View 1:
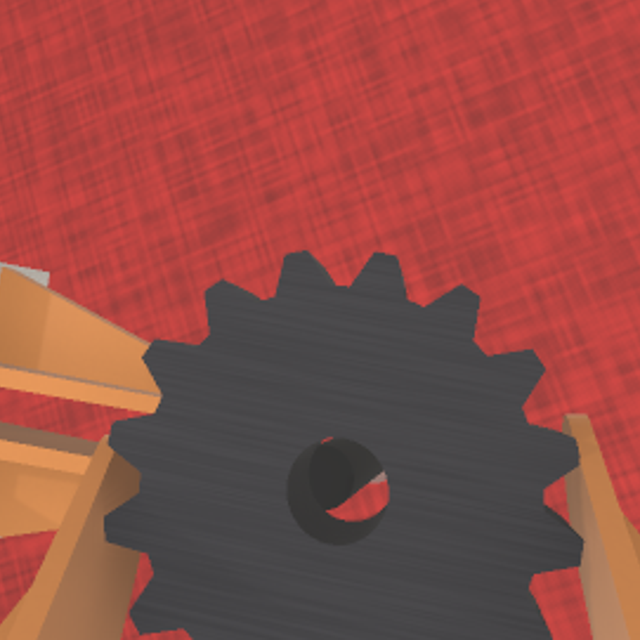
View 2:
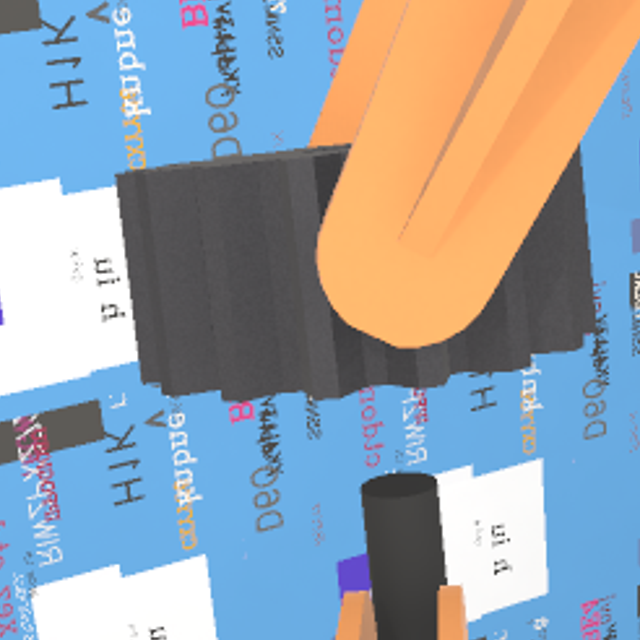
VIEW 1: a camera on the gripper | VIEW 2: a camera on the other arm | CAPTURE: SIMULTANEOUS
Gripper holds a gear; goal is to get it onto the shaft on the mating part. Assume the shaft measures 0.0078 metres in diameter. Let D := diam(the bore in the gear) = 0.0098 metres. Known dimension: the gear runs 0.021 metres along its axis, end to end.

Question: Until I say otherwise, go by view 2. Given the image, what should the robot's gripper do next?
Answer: Swing the gear's tail end 3° to the near side, pivoting on its leading end. Shift the gear 1.7 mm right and 5.1 mm to the near side. Then push it straight on.
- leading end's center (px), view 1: x=351, y=474
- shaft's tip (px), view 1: x=322, y=477
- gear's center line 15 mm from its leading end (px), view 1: x=341, y=486
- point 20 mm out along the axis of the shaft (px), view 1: x=296, y=492
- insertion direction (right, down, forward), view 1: [0.19, 0.24, 0.95]
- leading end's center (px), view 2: x=368, y=348
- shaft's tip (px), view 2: x=398, y=484
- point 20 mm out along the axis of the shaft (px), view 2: x=378, y=289
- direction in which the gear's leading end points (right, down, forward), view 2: [0.11, 0.99, 0.10]
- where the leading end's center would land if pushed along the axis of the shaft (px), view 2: x=381, y=470
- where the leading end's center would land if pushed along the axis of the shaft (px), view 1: x=364, y=466
